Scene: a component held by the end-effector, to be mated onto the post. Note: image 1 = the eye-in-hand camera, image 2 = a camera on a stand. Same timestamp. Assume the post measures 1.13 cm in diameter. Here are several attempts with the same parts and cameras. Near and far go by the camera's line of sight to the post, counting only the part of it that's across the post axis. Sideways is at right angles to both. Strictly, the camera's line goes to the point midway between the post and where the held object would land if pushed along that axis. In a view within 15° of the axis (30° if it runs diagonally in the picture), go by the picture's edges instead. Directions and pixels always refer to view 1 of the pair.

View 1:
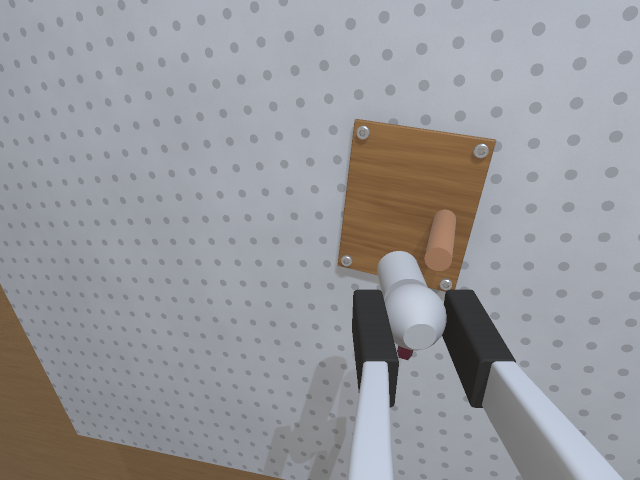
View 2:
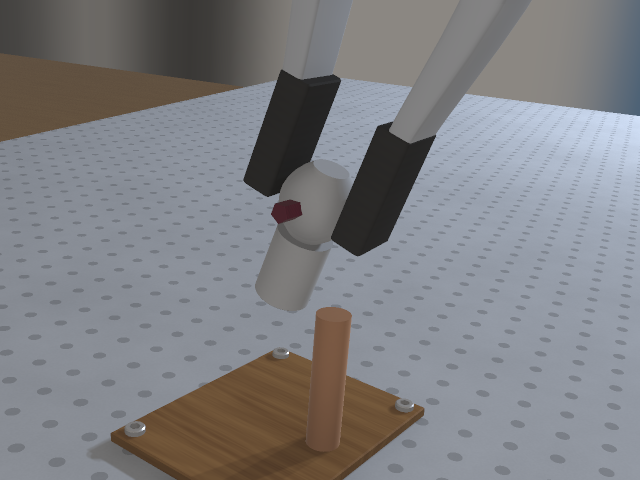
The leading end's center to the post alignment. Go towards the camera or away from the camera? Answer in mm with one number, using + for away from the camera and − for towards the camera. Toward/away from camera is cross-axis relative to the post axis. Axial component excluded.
-7
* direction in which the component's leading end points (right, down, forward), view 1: [0.00, -0.44, 0.90]
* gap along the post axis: 4 mm

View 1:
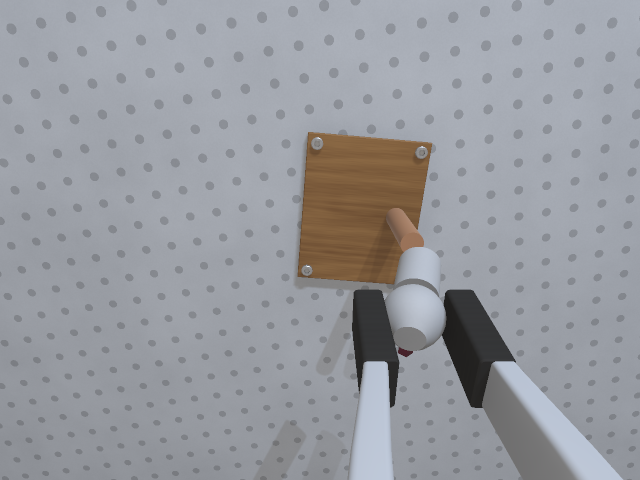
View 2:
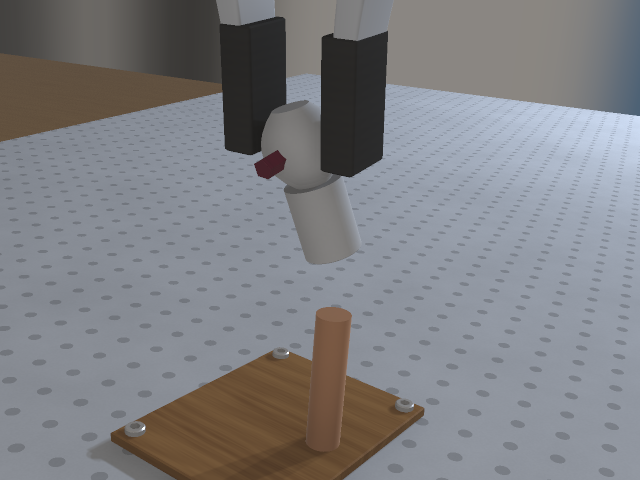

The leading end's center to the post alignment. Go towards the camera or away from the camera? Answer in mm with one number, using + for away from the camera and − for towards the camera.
-1

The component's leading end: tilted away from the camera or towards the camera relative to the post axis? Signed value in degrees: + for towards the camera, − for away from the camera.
2
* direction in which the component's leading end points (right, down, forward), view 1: [0.27, -0.51, 0.81]
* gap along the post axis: 21 mm

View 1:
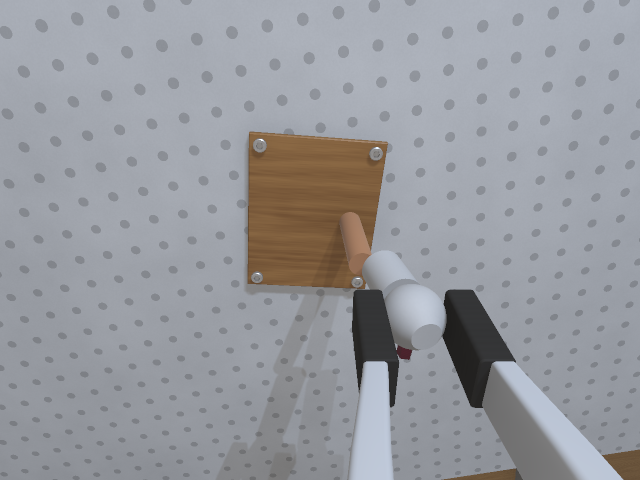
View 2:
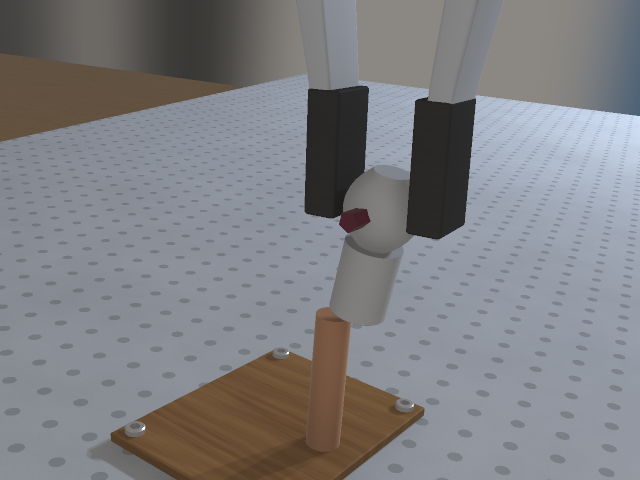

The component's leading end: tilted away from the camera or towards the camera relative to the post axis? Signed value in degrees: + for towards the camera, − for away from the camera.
4
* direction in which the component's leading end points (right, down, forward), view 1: [-0.21, -0.45, 0.87]
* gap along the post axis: 4 mm
